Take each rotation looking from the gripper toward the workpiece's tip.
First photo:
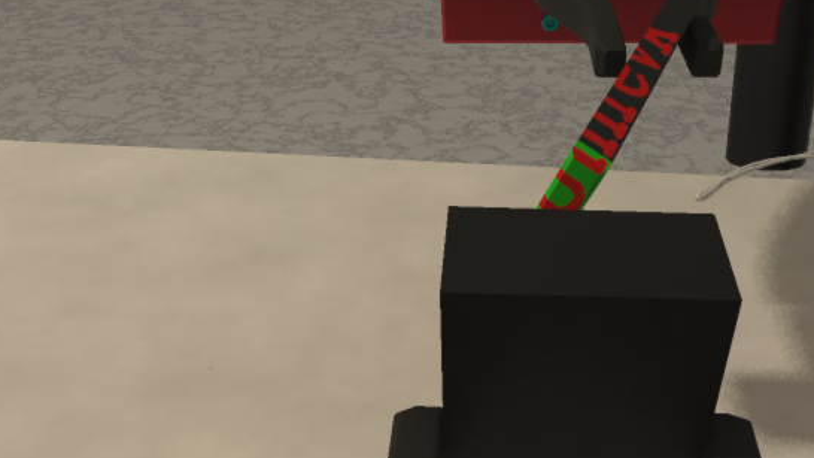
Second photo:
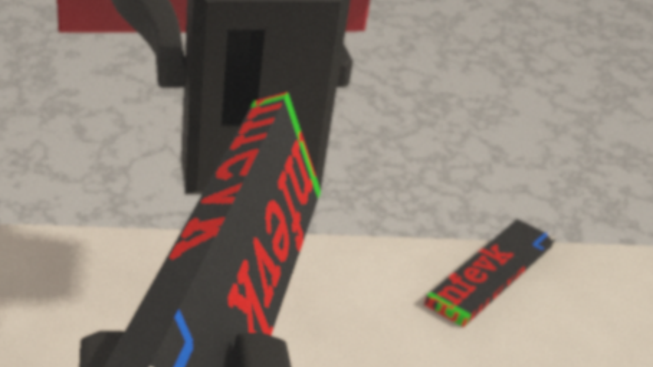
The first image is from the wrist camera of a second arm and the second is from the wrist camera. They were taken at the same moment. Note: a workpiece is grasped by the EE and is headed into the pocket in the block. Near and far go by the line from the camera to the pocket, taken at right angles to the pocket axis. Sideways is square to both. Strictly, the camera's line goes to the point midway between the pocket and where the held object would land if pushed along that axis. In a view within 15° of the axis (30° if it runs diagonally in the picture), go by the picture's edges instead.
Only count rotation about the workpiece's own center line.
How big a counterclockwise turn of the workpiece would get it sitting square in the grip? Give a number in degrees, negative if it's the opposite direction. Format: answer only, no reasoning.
-26
